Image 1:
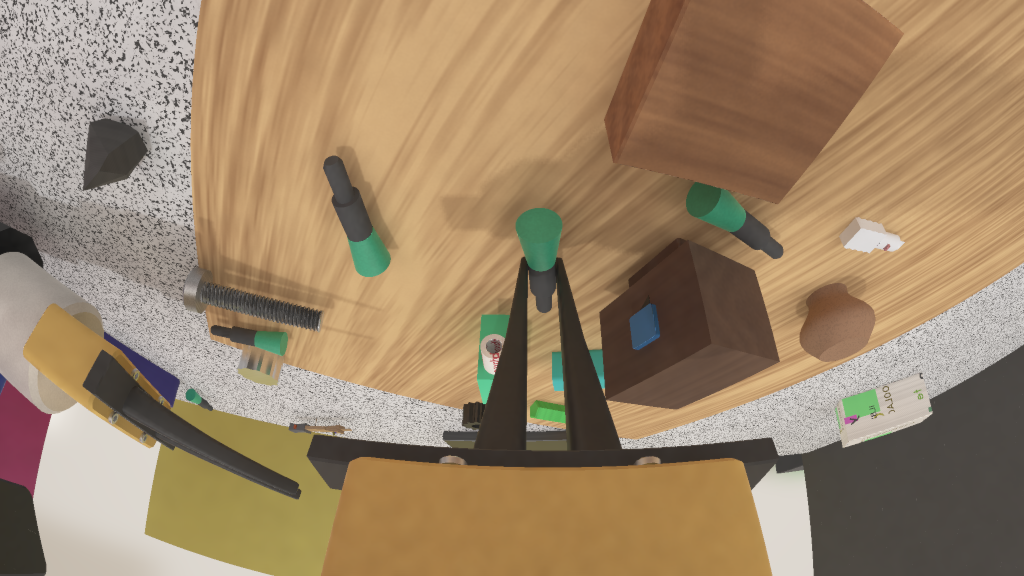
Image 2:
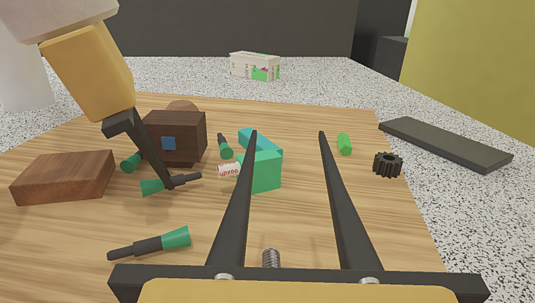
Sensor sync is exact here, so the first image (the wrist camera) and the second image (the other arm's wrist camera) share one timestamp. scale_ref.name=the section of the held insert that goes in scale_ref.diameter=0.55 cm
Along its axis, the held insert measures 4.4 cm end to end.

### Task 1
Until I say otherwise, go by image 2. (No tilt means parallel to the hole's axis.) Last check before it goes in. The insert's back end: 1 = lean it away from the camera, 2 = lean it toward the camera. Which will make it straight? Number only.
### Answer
1
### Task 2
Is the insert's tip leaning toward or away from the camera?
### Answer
It's leaning away from the camera.
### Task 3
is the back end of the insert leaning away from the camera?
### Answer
no
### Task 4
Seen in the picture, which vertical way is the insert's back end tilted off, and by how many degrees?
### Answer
Down, 2.6°
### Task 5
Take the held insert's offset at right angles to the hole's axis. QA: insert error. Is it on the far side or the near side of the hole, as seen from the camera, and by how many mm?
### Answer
Far side, 20.5 mm
